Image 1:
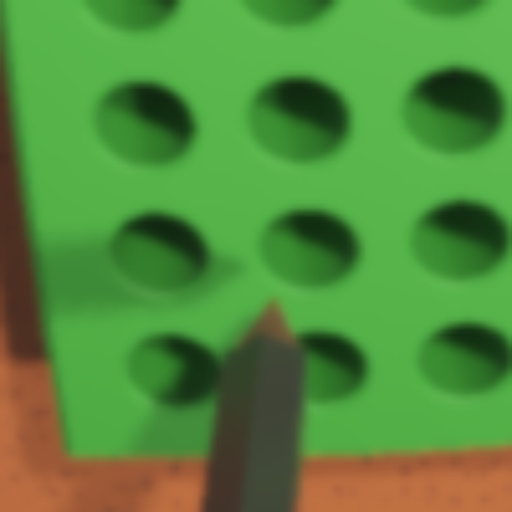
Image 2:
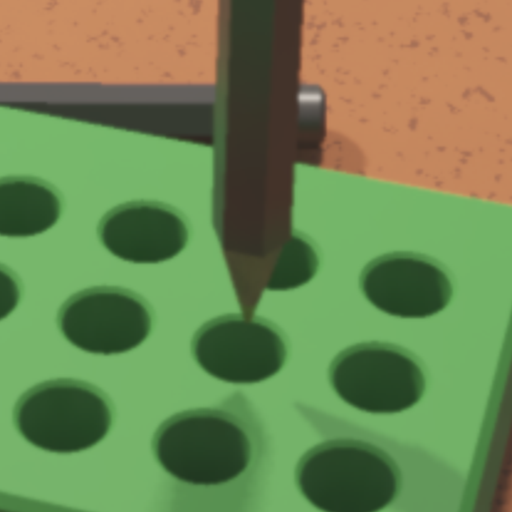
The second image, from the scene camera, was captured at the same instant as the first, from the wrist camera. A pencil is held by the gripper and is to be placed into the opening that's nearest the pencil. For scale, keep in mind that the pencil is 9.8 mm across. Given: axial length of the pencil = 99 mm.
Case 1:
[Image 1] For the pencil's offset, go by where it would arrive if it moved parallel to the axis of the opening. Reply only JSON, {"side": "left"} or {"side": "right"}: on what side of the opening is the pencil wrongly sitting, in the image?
{"side": "left"}
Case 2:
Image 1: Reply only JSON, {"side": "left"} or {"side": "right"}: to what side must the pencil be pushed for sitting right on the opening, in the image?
{"side": "right"}
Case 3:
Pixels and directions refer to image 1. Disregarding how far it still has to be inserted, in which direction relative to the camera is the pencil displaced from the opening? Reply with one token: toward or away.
away
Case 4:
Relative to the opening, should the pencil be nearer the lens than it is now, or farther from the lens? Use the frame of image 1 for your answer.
Nearer
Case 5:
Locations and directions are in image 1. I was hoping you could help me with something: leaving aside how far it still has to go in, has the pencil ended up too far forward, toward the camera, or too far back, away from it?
back
